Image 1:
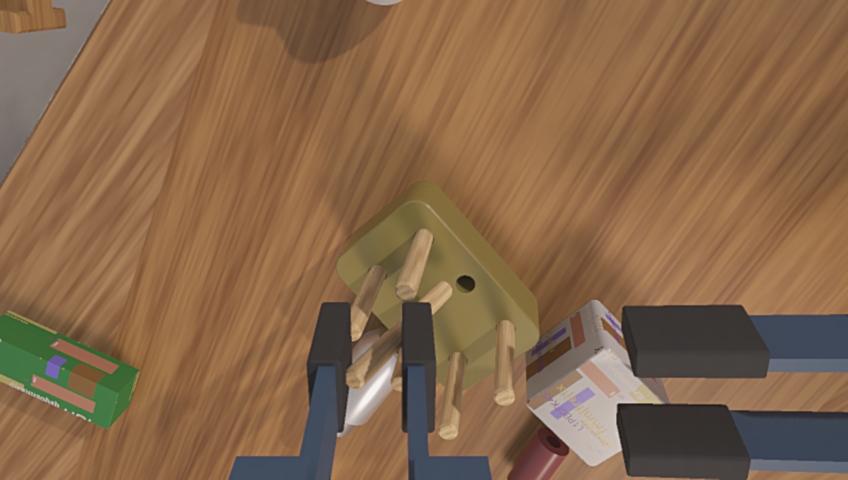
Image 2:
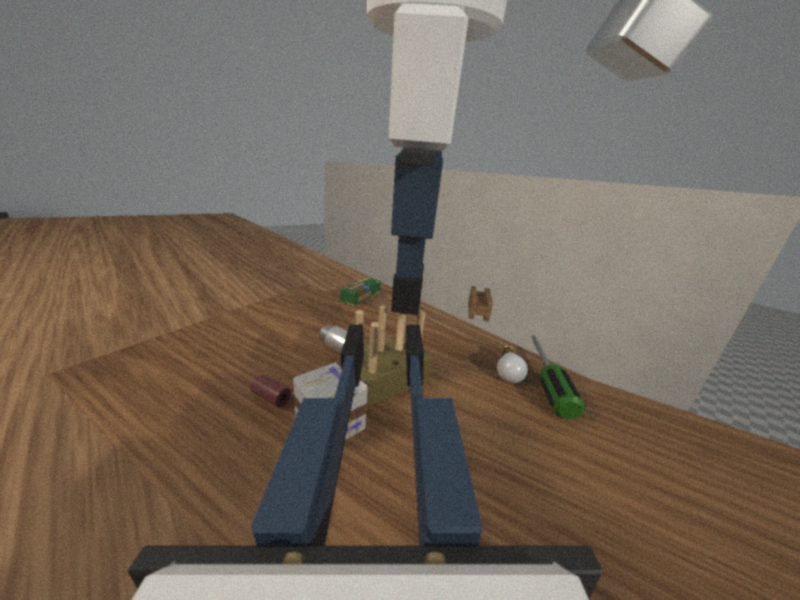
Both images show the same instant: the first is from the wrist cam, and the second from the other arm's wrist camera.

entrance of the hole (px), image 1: (465, 284)
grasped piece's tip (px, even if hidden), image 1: (444, 288)
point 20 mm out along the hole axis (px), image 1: (461, 310)
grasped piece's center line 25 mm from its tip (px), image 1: (412, 320)
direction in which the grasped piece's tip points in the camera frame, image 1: [0.46, -0.34, 0.82]
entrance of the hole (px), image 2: (395, 362)
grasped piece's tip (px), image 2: (398, 350)
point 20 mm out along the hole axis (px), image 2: (397, 341)
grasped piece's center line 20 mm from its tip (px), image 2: (401, 326)
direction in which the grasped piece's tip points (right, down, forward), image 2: [-0.11, 0.99, 0.07]
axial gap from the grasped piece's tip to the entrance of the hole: 7.8 mm
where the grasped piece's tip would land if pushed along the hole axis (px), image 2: (397, 357)
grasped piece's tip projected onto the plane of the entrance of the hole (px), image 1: (446, 279)

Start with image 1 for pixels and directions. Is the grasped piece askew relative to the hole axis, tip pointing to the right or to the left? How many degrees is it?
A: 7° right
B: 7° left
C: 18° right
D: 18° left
C

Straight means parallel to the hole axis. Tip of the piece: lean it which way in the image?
Left

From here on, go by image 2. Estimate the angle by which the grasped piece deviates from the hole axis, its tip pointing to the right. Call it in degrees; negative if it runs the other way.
-1

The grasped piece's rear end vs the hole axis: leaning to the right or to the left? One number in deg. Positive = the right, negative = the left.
1
